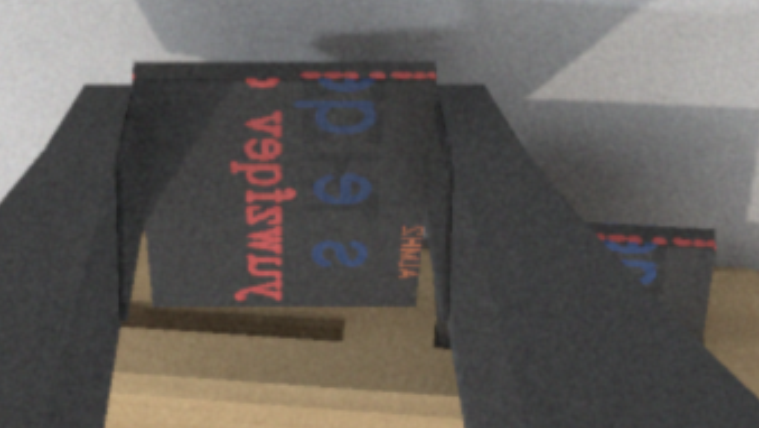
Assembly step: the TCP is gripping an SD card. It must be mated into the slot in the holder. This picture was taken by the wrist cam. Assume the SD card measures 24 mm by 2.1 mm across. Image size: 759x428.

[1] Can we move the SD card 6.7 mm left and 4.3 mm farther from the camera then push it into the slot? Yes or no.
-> No. Swing the SD card's tail end 6.1° left, pivoting on its leading end. Turn it 7.6° clockwise, as seen from its tail end. Then make that move, and guide it straight in.
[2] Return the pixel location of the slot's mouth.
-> (216, 319)
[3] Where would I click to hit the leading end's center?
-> (284, 298)
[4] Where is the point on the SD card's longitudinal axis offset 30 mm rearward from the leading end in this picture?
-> (284, 86)
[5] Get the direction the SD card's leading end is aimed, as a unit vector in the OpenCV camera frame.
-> [0.00, 0.71, 0.70]
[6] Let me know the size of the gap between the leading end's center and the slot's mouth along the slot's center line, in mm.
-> 8.1 mm
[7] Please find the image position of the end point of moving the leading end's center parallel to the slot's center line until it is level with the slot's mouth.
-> (292, 342)
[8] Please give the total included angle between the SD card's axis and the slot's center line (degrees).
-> 6.4°
